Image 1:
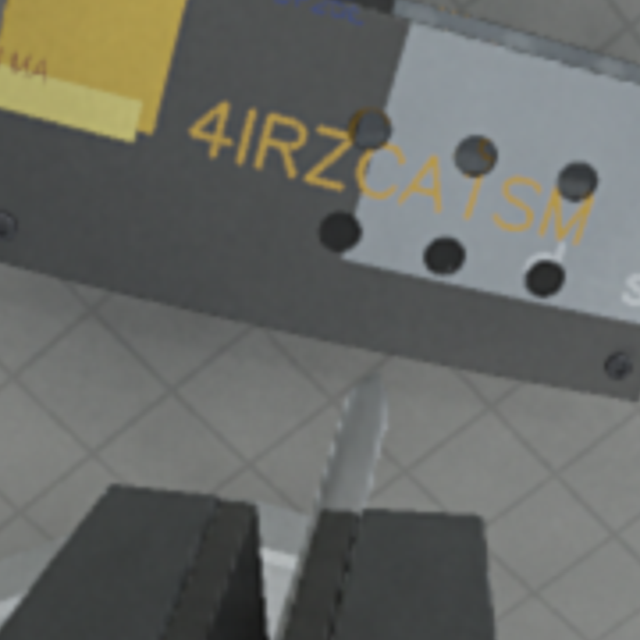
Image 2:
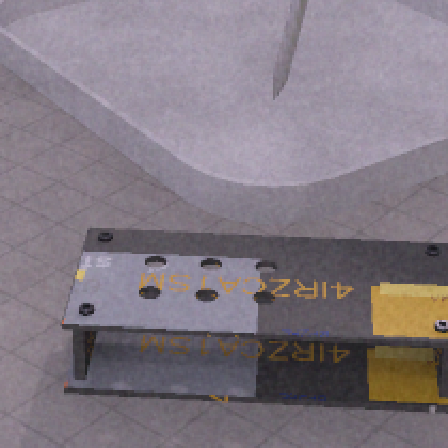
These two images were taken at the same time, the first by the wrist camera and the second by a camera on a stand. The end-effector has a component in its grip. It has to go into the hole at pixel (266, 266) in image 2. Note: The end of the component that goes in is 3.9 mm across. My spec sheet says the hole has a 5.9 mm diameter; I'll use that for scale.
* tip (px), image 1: [376, 373]
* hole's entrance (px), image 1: [340, 232]
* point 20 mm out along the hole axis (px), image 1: [350, 291]
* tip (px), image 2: [274, 99]
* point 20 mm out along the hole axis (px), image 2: [267, 200]
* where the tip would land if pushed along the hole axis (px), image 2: [269, 278]
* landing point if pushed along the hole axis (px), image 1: [342, 193]

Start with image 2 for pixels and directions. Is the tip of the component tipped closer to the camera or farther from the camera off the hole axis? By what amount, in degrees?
closer, 4°

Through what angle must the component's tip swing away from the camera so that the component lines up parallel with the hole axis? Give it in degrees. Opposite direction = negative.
4

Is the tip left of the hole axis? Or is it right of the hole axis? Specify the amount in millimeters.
right, 1.0 mm

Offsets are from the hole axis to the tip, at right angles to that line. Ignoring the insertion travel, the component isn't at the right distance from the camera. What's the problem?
It's too close to the camera.

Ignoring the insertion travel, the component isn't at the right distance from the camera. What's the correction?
Move it farther from the camera.

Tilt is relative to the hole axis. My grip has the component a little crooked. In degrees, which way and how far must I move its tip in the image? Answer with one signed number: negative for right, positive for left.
-12°

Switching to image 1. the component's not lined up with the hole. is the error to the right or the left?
to the right

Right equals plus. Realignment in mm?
-1.1 mm
